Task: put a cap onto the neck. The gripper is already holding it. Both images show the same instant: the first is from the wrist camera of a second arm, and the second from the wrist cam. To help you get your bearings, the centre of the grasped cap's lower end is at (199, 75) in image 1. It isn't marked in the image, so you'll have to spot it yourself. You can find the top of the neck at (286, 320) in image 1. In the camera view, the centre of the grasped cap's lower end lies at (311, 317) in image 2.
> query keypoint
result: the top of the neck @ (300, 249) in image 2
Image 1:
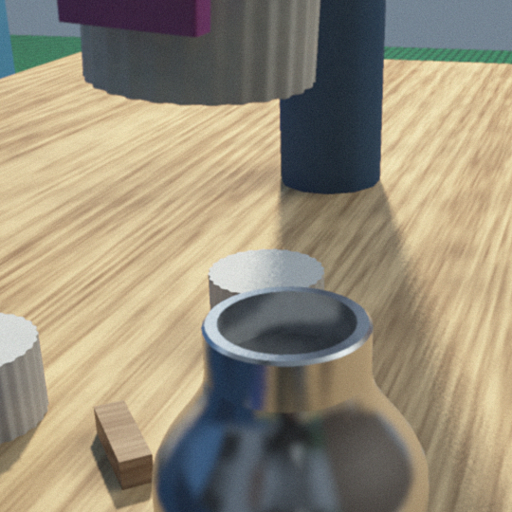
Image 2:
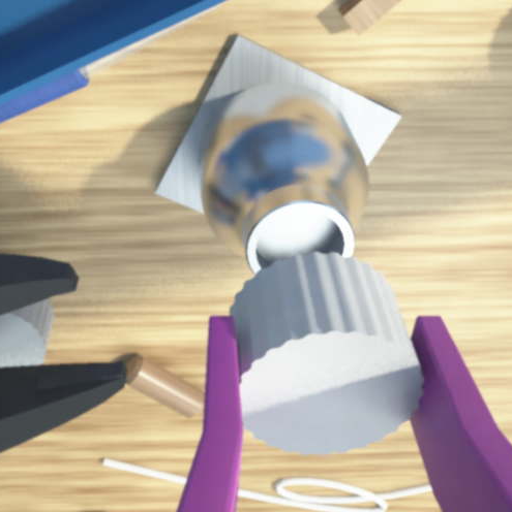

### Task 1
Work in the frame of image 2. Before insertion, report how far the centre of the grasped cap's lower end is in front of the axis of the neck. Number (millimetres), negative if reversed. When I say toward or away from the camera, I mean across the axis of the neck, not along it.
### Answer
14

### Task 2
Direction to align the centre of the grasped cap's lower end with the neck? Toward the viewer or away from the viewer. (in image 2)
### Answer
Away

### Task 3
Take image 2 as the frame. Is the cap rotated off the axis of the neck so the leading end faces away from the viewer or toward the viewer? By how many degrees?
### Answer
4° toward

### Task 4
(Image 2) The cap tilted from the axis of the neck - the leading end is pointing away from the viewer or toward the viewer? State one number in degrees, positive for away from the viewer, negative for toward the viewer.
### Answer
-4
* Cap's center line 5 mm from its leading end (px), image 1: (200, 44)
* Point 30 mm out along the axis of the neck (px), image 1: (283, 167)
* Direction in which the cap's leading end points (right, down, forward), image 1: [-0.03, 0.89, 0.45]
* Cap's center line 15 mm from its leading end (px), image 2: (321, 365)
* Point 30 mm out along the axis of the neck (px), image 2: (317, 313)
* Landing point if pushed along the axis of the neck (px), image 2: (284, 212)
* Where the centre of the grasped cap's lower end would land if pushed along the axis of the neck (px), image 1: (213, 324)

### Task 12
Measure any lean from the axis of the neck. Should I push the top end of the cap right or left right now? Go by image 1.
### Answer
Left
